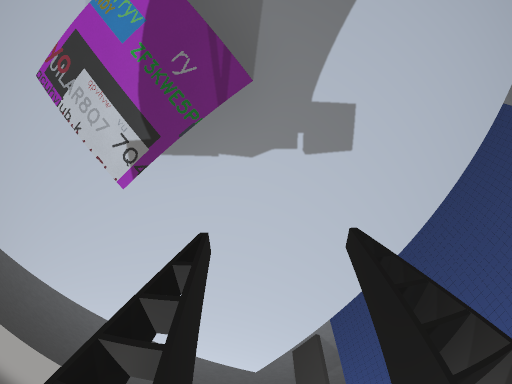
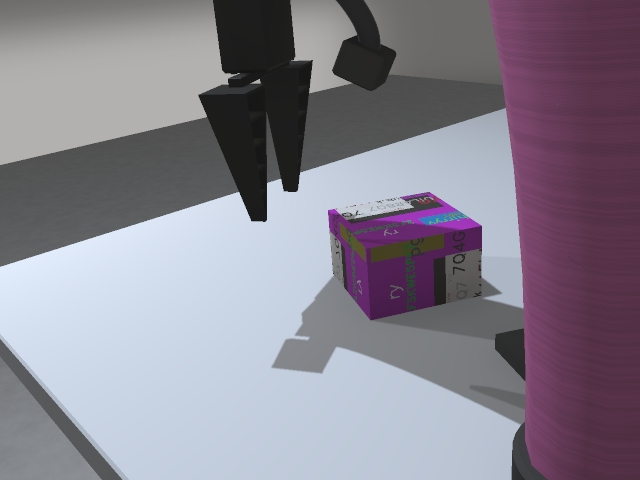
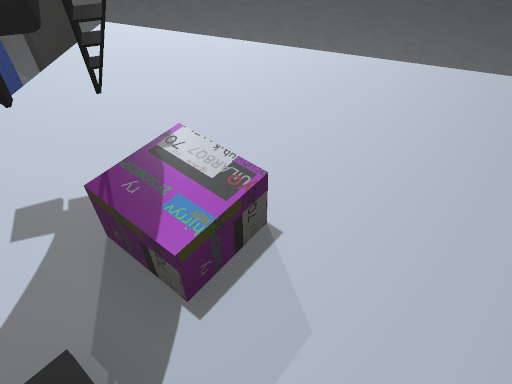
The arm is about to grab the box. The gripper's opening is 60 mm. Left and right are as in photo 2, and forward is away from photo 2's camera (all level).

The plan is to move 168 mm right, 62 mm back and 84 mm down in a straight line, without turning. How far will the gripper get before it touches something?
About 85 mm
